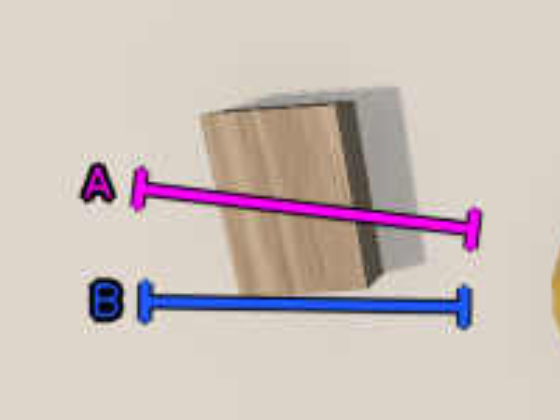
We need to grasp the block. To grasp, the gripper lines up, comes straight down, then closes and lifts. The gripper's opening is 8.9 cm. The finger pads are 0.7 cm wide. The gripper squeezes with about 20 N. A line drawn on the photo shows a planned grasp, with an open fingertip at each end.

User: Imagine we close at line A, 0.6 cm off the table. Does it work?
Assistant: Yes.
